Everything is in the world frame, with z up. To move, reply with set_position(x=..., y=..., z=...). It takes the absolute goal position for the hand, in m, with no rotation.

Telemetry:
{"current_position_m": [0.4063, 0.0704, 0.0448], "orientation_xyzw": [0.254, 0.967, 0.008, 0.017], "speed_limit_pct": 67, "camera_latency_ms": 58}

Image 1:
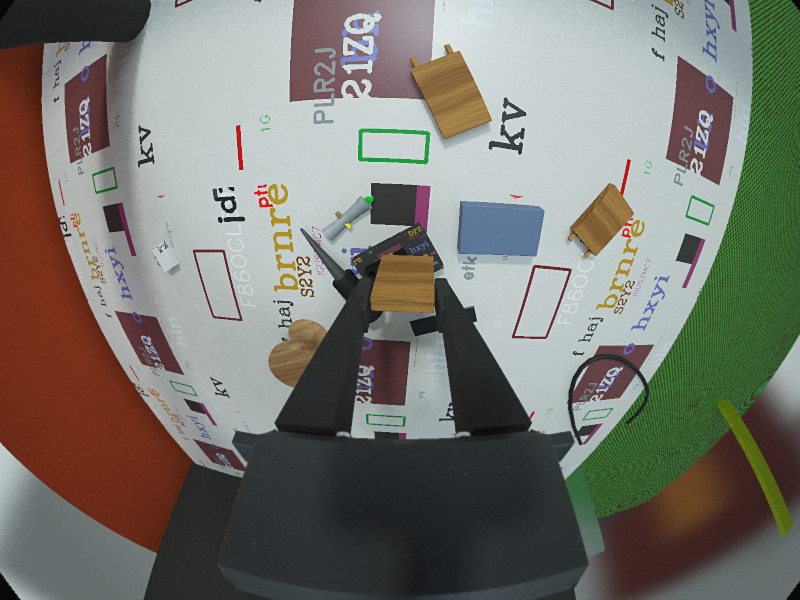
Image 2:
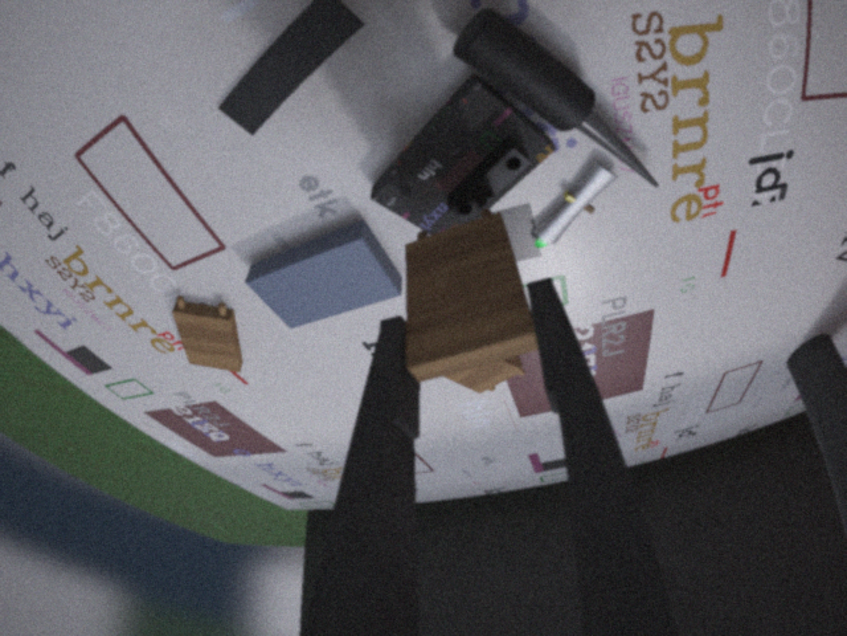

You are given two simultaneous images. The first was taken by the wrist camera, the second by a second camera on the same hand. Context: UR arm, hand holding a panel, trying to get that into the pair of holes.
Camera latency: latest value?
58 ms
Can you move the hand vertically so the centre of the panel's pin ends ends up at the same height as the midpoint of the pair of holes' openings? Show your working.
Now at [0.4063, 0.0704, 0.0448]
Move by [0.0000, 0.0000, -0.0008]
x: 0.4063 + 0.0000 = 0.4063
y: 0.0704 + 0.0000 = 0.0704
z: 0.0448 - 0.0008 = 0.0440
Answer: set_position(x=0.4063, y=0.0704, z=0.0440)
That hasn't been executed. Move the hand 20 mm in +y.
set_position(x=0.4063, y=0.0904, z=0.0448)
